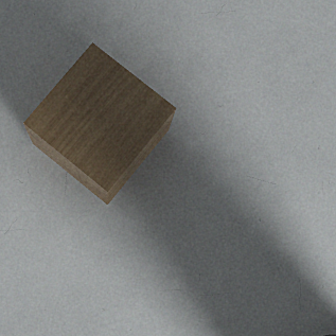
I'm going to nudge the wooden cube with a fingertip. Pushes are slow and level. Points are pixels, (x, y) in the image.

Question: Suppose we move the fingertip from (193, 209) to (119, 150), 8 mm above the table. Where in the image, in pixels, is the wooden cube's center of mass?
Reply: (100, 127)

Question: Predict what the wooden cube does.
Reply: It slides along with almost no turn.
